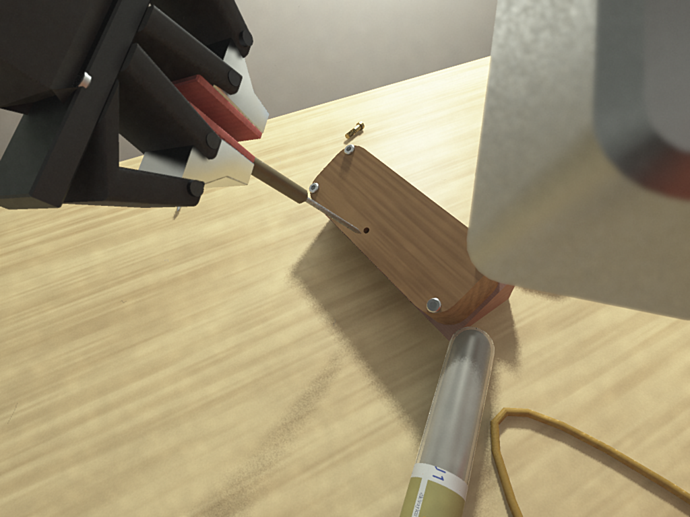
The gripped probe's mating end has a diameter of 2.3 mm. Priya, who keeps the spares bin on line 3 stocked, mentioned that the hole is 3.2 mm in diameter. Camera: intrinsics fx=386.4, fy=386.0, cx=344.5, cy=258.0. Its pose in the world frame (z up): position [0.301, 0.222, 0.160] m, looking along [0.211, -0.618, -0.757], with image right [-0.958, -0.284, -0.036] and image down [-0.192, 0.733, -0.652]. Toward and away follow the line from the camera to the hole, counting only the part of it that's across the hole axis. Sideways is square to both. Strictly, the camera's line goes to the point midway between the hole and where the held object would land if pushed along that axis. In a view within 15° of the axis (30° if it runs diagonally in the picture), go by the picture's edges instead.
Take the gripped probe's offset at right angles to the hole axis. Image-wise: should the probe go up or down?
Up
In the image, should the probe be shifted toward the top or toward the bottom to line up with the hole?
Toward the top
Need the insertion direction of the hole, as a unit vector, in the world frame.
[-0.32, -0.40, -0.86]
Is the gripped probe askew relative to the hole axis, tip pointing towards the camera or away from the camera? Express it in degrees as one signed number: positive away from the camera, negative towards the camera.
-15
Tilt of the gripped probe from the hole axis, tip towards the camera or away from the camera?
Towards
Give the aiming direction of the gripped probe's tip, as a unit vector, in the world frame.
[-0.58, -0.32, -0.75]
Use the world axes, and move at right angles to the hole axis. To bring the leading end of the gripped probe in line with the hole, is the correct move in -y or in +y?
-y
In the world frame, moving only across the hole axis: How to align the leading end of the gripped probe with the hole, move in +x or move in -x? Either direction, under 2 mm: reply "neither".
neither
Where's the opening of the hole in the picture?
(366, 230)
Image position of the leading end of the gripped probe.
(361, 233)
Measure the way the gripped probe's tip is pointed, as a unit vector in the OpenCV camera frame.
[0.67, 0.36, 0.64]
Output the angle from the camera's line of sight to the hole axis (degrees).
34°
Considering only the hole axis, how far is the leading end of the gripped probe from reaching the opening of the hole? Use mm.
4.2 mm
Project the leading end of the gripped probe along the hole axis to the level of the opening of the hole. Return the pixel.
(365, 237)
